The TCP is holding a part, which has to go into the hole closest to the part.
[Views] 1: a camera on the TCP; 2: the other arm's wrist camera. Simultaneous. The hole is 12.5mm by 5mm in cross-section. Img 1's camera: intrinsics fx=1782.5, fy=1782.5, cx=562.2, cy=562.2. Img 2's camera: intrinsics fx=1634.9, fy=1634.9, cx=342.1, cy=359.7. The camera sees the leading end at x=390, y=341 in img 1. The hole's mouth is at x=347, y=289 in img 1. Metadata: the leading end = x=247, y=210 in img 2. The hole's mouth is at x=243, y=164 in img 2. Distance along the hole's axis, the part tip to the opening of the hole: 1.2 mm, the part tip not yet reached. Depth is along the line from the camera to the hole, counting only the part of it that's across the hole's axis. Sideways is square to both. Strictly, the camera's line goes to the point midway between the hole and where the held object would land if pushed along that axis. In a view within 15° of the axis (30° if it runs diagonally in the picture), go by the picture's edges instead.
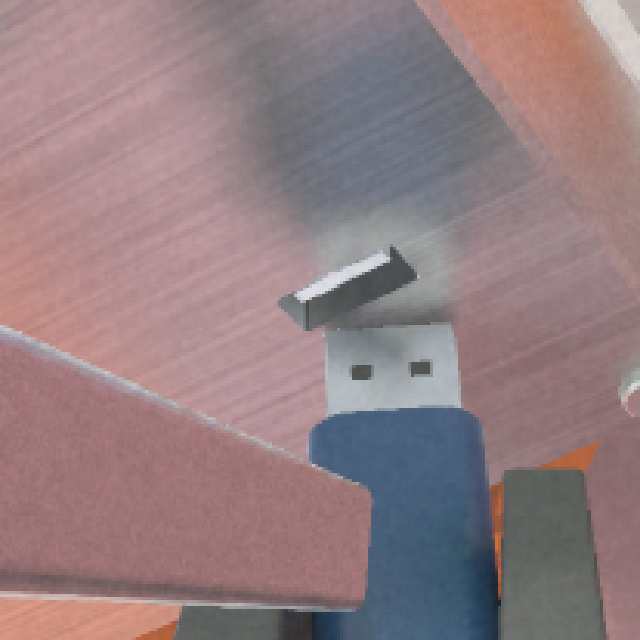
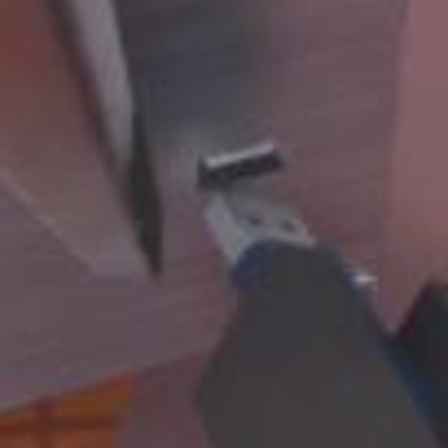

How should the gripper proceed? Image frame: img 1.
Roll the part 29° counterclockwise, as seen from its back end. Move the part 3.7 mm left and 5.8 mm towards the camera. Then guide it straight in.
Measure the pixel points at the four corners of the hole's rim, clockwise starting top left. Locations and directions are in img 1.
x=274, y=300, x=390, y=243, x=421, y=277, x=306, y=332
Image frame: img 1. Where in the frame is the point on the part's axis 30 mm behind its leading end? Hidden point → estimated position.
x=406, y=605
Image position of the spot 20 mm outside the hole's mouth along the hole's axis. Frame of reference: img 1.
x=355, y=459
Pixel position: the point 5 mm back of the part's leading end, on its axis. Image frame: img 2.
x=261, y=234
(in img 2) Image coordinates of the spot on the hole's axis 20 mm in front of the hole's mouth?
x=306, y=263
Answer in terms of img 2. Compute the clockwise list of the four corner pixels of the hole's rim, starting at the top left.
x=197, y=160, x=288, y=137, x=287, y=168, x=197, y=191
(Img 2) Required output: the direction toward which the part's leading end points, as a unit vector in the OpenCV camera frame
[-0.42, -0.67, 0.61]
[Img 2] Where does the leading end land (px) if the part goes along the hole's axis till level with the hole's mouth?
x=243, y=204
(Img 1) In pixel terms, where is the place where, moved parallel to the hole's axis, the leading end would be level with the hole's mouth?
x=389, y=332
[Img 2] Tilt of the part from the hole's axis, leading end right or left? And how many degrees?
0°
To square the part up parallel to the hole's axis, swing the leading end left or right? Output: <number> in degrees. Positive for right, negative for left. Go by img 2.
0
